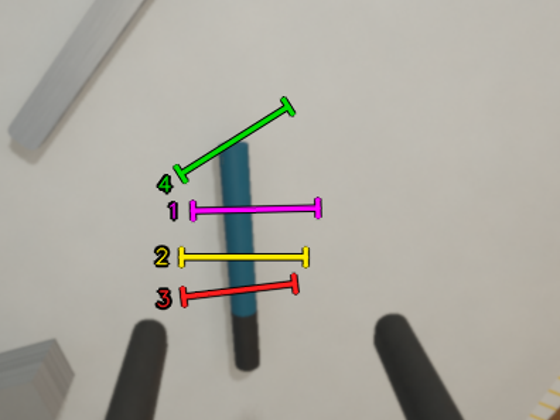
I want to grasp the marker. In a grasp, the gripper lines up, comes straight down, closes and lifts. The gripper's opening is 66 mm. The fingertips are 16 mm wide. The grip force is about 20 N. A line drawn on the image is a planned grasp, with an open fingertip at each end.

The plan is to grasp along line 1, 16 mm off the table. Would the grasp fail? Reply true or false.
true
